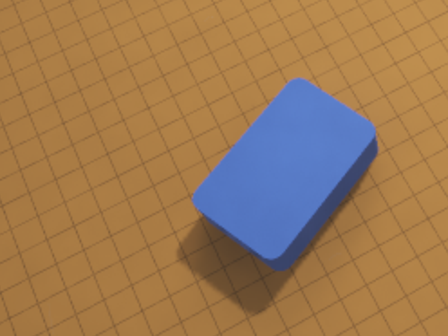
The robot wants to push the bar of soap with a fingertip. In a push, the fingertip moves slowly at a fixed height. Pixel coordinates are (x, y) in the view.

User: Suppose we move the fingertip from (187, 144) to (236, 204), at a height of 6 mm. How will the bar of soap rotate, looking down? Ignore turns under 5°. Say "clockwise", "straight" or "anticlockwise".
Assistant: anticlockwise
